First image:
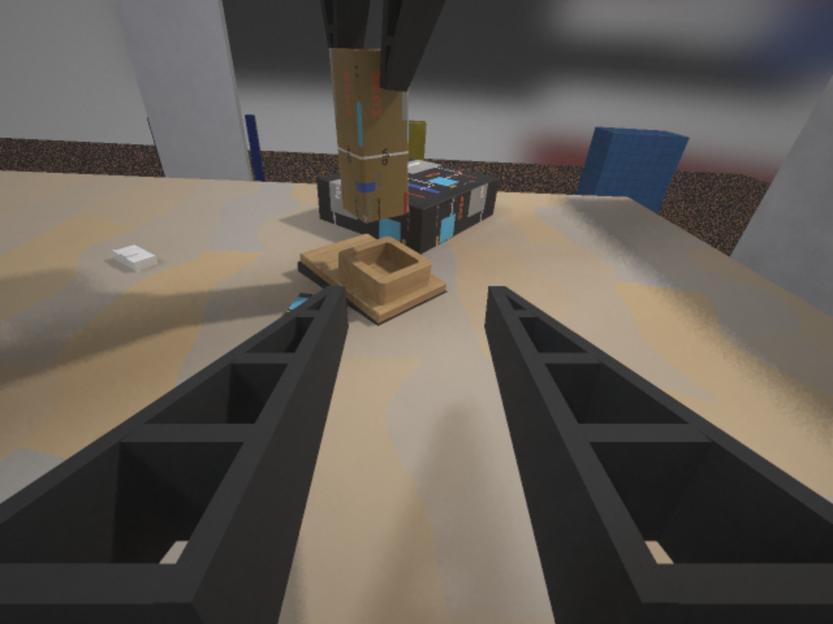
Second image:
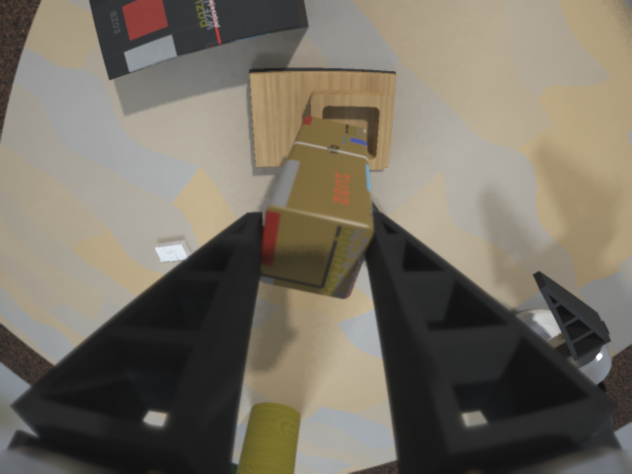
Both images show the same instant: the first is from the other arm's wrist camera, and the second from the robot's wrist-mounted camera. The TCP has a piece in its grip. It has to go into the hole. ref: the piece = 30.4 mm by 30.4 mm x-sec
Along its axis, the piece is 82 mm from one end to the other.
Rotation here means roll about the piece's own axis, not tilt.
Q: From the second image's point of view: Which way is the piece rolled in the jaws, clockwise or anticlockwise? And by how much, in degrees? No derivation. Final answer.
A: clockwise, 10.6°
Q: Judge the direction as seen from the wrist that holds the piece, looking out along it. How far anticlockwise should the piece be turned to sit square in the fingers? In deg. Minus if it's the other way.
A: 10.6
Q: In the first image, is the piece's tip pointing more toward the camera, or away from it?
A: away
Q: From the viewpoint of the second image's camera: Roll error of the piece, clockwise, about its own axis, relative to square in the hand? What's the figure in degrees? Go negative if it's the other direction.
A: 10.6
